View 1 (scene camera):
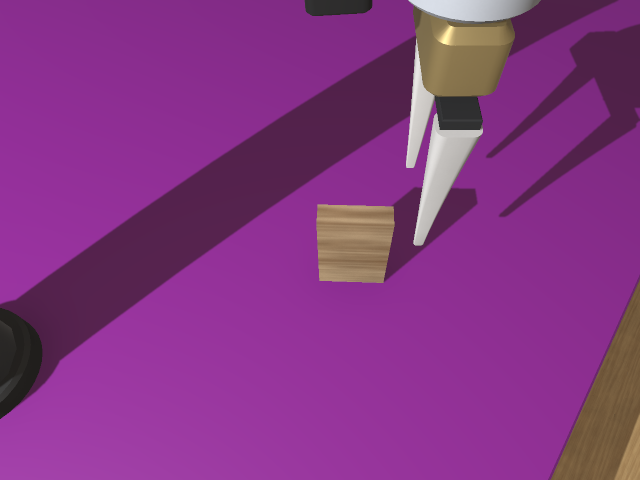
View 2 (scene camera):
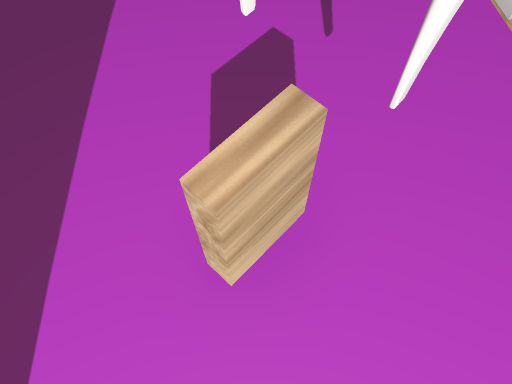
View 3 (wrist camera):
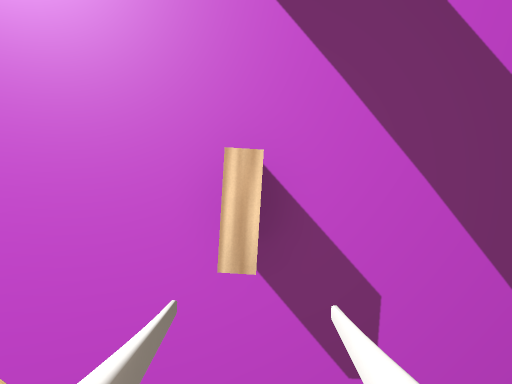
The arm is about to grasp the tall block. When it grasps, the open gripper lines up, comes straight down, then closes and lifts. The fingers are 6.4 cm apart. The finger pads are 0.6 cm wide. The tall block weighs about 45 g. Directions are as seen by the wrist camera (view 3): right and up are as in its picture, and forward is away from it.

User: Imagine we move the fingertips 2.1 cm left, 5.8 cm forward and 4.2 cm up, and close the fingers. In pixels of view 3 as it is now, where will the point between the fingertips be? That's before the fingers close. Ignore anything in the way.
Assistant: (217, 203)

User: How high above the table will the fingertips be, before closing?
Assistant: 3.0 cm

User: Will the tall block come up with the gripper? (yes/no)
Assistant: yes

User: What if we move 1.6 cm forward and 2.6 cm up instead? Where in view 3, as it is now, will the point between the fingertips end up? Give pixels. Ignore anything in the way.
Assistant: (254, 242)

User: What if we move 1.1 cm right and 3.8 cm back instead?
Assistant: (287, 349)

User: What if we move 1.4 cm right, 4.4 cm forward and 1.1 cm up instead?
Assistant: (280, 261)

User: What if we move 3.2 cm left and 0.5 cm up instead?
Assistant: (178, 296)

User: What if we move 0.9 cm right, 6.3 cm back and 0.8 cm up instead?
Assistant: (288, 361)

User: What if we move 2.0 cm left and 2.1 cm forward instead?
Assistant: (211, 295)
